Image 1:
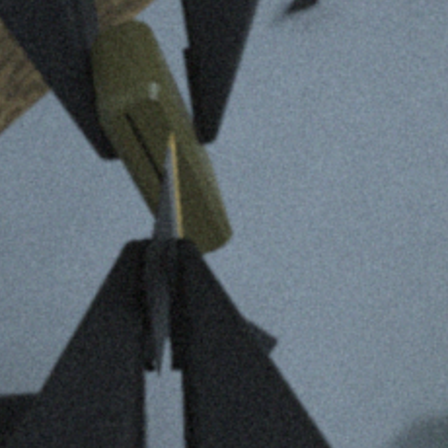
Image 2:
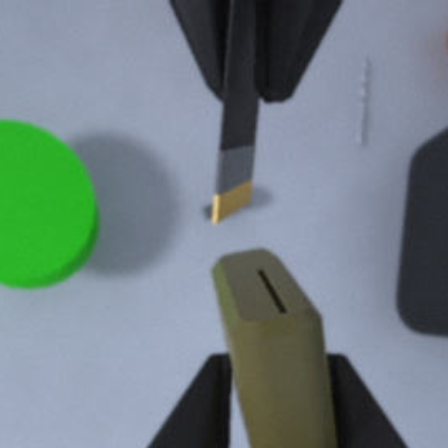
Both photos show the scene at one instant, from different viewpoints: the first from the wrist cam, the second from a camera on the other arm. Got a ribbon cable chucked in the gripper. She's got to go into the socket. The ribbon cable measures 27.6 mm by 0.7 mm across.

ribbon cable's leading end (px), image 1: (176, 188)
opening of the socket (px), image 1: (152, 164)
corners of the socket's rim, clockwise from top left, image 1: (123, 115), (128, 113), (178, 207), (173, 209)
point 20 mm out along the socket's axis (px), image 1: (164, 221)
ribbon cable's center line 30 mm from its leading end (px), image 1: (157, 305)
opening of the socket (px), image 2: (271, 288)
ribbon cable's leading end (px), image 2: (233, 211)
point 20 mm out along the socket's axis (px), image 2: (253, 175)
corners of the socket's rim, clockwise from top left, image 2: (257, 269), (262, 268), (288, 311), (281, 313)
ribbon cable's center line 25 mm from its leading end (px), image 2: (249, 39)
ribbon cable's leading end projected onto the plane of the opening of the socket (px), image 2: (248, 298)
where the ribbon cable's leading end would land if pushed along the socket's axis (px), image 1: (166, 145)

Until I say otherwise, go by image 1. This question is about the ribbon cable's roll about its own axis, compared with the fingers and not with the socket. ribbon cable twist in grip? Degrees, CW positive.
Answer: -3°

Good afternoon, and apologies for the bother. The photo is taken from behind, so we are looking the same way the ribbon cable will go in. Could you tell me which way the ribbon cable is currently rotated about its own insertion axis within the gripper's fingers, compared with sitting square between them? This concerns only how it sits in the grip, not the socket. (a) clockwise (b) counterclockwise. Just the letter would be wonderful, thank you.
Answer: b

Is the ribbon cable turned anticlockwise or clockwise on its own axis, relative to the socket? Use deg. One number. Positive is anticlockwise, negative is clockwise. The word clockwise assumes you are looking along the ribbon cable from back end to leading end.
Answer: -18

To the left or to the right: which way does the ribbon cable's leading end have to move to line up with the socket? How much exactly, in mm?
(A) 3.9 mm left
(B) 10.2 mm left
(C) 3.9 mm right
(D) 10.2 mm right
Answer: A

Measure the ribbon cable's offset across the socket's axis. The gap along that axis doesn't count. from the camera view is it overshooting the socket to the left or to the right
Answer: to the right

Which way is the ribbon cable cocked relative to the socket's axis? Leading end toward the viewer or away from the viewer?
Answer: toward

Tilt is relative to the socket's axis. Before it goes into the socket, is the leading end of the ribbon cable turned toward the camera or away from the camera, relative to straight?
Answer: toward

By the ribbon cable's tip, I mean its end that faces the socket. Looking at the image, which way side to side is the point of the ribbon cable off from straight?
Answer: Right

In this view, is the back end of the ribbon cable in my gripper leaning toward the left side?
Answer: Yes

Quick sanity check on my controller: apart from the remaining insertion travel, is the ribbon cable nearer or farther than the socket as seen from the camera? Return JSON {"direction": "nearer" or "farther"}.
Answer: {"direction": "nearer"}

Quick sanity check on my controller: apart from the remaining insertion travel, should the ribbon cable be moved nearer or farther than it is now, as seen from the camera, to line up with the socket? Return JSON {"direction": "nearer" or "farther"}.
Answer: {"direction": "farther"}

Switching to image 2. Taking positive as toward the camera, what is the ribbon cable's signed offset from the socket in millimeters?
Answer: +3.6 mm

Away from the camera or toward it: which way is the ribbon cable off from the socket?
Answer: toward
